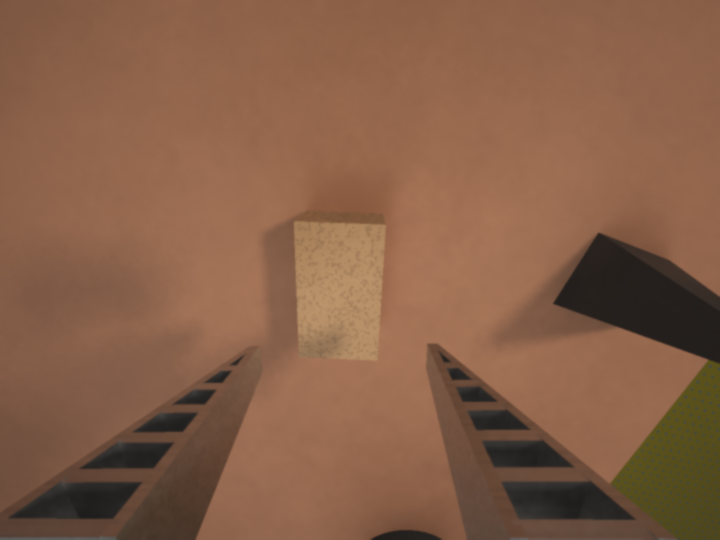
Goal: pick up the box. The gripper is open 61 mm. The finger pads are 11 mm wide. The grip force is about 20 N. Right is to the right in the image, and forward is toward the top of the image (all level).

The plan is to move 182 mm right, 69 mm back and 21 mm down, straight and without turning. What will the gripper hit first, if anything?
Nothing
